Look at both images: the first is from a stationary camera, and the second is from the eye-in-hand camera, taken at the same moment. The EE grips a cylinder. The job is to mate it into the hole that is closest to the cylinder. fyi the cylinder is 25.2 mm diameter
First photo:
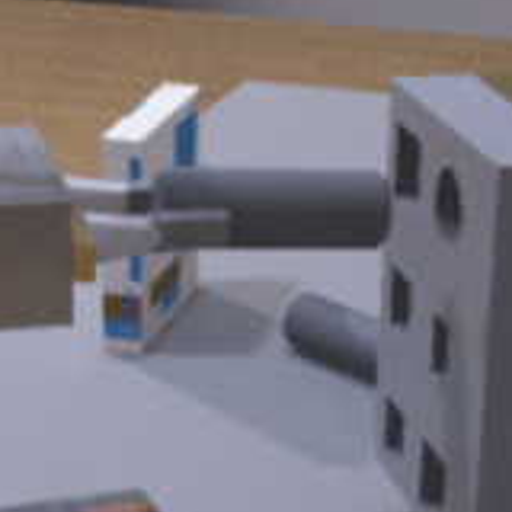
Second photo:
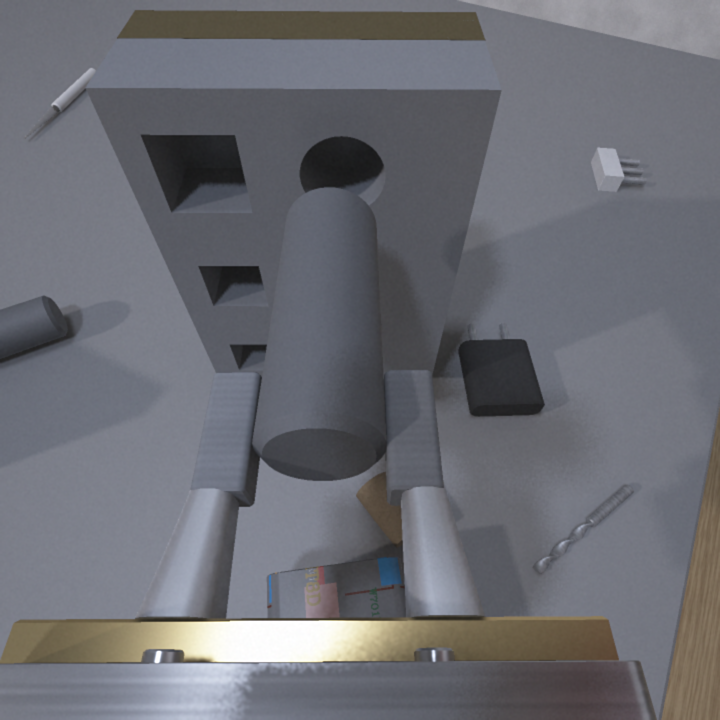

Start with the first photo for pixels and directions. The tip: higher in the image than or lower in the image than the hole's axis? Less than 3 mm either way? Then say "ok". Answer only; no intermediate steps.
ok

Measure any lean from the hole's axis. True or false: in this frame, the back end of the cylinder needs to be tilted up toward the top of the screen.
False

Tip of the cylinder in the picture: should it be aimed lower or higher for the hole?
higher

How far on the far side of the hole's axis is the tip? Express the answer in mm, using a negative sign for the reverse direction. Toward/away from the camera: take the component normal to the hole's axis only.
2.7

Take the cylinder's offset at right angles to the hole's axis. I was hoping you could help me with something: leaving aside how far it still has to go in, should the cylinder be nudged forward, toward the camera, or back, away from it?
forward

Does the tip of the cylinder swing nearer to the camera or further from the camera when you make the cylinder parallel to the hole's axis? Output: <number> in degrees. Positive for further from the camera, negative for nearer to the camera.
-1

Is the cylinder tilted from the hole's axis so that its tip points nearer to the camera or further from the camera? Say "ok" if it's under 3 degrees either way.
ok

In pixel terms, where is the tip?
(381, 210)

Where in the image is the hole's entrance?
(448, 208)

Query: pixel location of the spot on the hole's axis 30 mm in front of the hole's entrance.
(356, 213)

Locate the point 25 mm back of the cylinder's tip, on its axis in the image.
(304, 209)

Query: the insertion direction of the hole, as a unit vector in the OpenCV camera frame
[0.97, -0.07, 0.21]

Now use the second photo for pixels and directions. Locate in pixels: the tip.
(331, 224)

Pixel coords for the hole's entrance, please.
(342, 177)

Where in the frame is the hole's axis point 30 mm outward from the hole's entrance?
(340, 244)

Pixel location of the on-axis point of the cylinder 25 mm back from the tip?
(328, 285)

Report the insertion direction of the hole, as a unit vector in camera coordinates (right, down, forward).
[0.00, -0.83, 0.56]

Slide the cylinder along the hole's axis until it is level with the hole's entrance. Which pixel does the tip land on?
(333, 178)

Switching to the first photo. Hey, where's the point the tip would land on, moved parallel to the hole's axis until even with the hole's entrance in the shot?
(445, 206)
